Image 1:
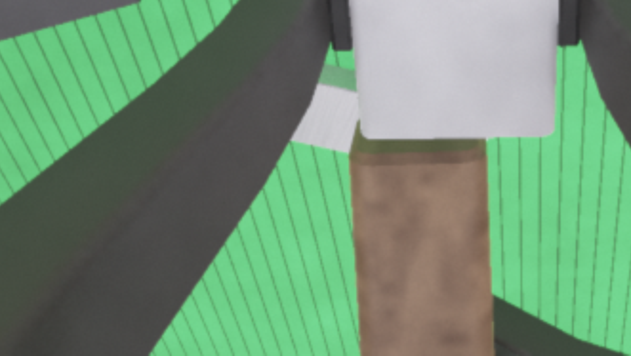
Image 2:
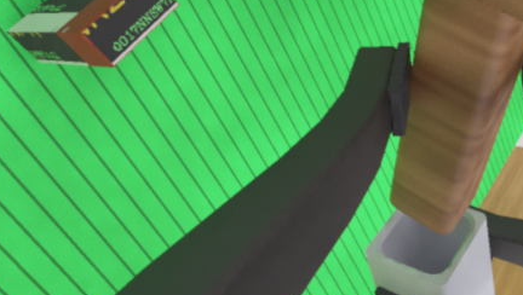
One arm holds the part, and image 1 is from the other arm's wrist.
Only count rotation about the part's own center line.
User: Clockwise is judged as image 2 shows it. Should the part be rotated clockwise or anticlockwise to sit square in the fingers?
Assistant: Anticlockwise

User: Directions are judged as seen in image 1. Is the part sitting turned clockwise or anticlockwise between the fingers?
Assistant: Anticlockwise

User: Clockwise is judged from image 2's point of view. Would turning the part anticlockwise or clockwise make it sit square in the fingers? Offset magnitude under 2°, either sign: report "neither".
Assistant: Anticlockwise

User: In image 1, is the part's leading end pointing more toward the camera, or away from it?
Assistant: Toward

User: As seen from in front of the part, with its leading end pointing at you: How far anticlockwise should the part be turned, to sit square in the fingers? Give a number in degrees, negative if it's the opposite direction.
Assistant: -29
